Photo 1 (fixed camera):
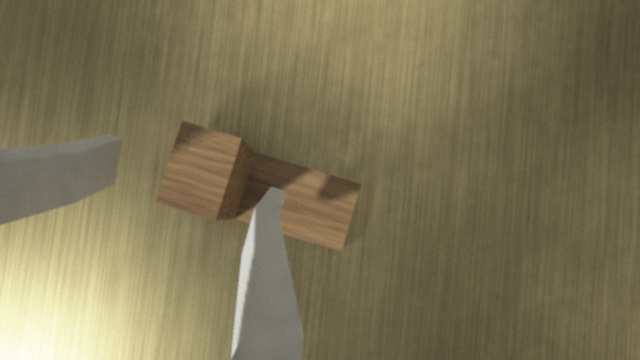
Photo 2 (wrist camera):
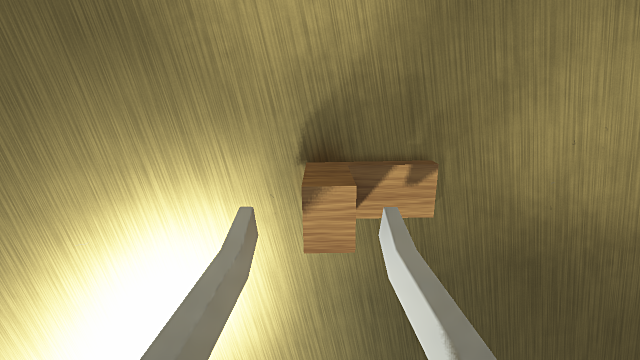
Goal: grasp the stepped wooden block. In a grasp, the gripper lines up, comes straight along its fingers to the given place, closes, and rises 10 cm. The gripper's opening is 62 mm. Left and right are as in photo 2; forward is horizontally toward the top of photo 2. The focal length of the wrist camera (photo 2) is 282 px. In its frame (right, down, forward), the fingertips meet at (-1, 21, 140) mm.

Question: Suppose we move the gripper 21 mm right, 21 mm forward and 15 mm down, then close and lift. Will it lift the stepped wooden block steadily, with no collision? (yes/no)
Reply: yes
